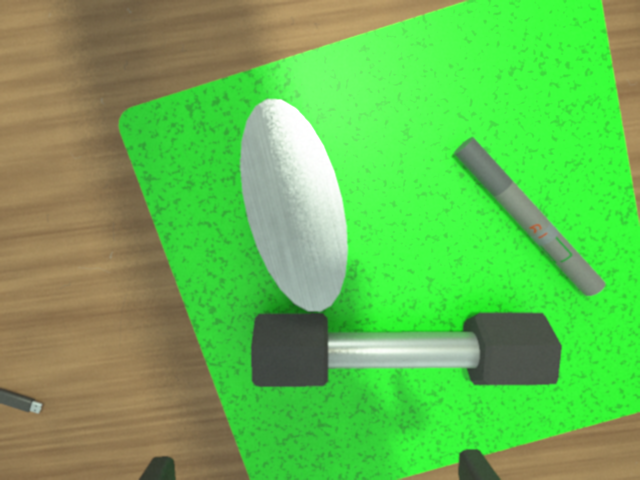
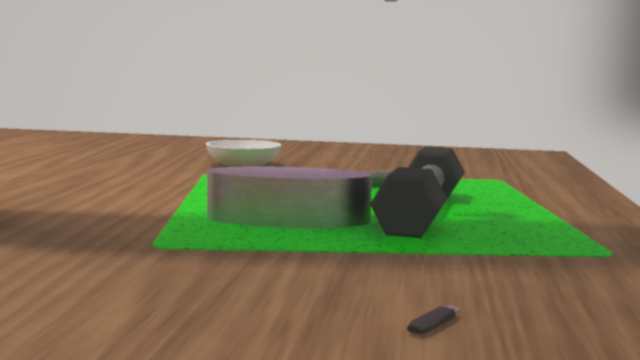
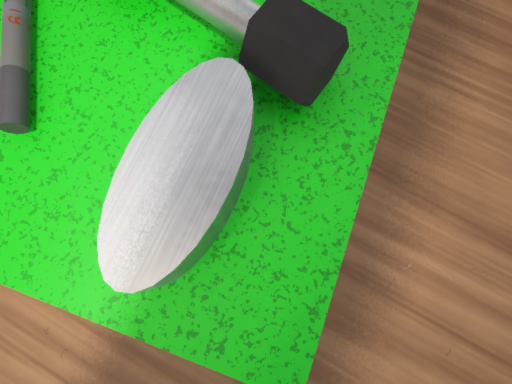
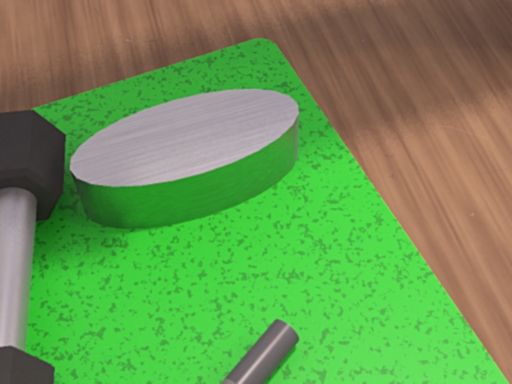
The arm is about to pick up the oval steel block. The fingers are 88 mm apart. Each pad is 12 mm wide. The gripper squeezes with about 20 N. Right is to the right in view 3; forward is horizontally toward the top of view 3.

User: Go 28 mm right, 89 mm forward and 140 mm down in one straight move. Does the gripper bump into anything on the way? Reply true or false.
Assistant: false
